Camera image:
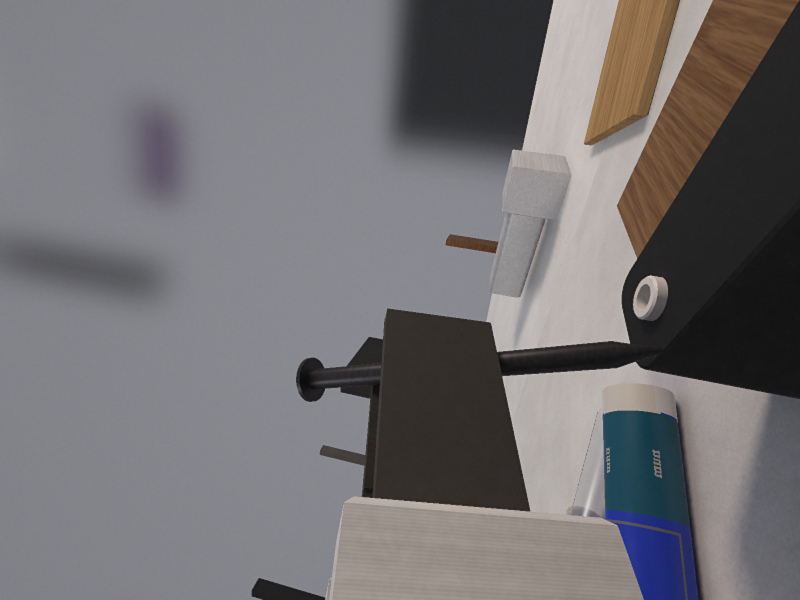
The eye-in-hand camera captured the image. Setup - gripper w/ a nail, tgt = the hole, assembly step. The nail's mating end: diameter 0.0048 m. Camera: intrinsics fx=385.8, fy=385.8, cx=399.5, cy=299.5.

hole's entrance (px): [643, 297]
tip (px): [662, 350]
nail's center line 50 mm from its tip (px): [397, 372]
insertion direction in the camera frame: [0.97, 0.18, -0.13]
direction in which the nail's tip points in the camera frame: [0.90, -0.15, -0.40]
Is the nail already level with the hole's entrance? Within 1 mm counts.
yes
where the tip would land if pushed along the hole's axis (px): [664, 350]
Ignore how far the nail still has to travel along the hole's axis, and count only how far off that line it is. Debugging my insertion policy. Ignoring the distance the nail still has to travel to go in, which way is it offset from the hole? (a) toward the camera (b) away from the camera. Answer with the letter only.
a
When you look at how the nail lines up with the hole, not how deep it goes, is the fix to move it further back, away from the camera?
Yes
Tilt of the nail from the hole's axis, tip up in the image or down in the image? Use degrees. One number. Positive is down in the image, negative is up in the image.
-19
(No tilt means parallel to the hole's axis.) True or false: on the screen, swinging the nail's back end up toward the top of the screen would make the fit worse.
False
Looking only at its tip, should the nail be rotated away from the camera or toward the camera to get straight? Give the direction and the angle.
Away from the camera, 16°
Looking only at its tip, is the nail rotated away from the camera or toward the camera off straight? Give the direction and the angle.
Toward the camera, 16°
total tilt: 25°
